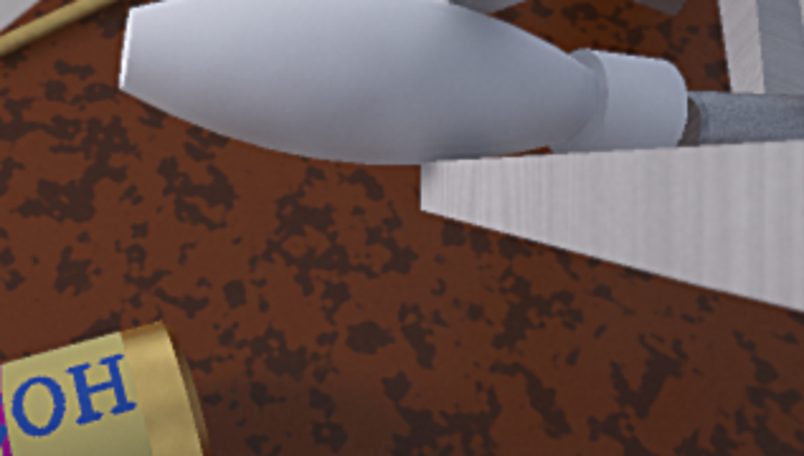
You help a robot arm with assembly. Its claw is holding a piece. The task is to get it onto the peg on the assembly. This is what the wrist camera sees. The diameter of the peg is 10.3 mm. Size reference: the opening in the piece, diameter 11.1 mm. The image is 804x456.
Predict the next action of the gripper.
Swing the piece's back end 5 deg toward the bottom of the picture, pivoting on its leading end. Move the piece 1 mm toward the bottom of the picture and 5 mm to the far side. Then push it straight on.
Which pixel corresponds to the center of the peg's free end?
(680, 125)
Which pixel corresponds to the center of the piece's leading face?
(650, 114)
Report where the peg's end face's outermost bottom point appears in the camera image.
(678, 155)
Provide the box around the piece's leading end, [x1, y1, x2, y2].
[616, 60, 689, 169]
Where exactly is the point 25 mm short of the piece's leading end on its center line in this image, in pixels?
(487, 94)
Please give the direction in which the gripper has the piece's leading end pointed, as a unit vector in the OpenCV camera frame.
[0.98, 0.10, 0.17]
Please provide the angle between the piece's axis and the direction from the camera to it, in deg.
54
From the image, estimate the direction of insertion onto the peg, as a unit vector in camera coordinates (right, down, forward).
[0.98, 0.02, 0.17]
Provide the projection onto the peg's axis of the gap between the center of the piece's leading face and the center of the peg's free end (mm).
9
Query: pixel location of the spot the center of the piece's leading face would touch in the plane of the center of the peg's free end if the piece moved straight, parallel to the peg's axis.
(704, 116)
